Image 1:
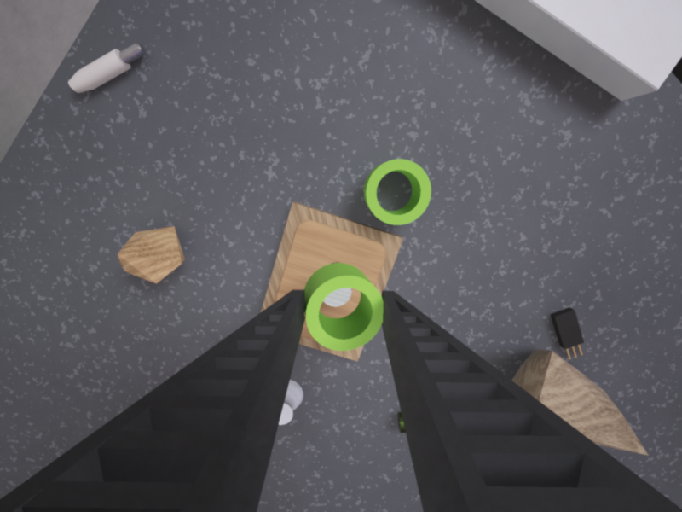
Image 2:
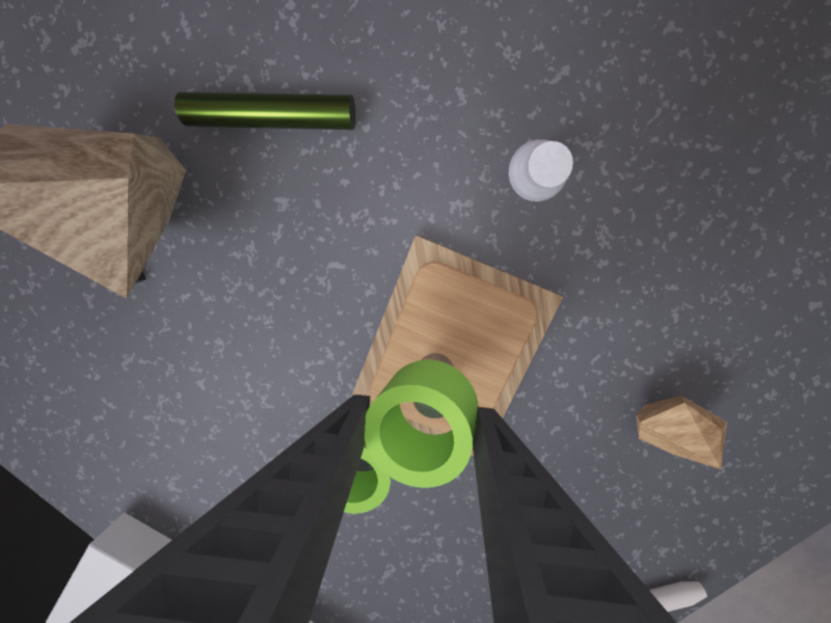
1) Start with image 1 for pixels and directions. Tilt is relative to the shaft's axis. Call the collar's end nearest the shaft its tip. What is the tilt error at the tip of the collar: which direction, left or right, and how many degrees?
Left, 10°
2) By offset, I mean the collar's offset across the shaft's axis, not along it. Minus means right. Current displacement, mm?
-1.1 mm
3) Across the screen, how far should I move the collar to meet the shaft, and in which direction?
1.1 mm to the left
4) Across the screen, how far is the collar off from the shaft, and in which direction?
1.1 mm to the right
